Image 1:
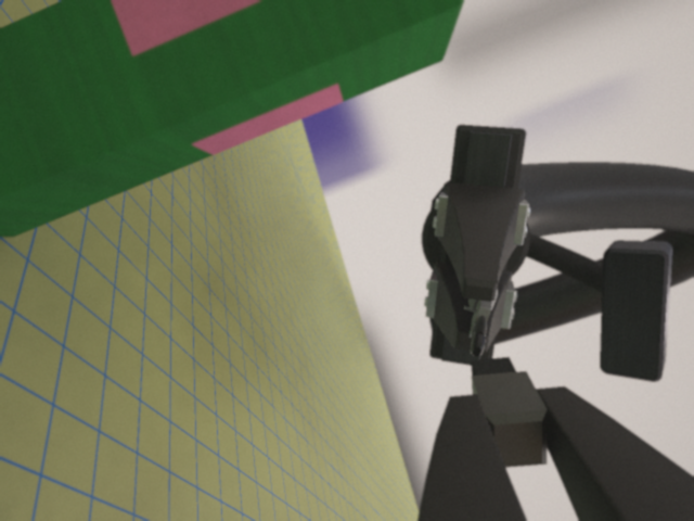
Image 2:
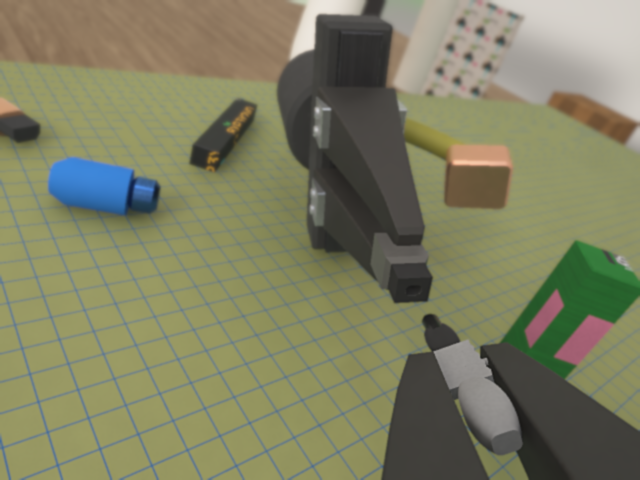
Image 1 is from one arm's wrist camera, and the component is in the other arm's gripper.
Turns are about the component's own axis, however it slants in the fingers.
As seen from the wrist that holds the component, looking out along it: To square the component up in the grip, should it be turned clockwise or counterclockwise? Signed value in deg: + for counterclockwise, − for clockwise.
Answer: -11

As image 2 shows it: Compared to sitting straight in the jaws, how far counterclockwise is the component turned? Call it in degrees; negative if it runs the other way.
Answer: 11

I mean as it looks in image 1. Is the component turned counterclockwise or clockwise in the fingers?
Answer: Clockwise
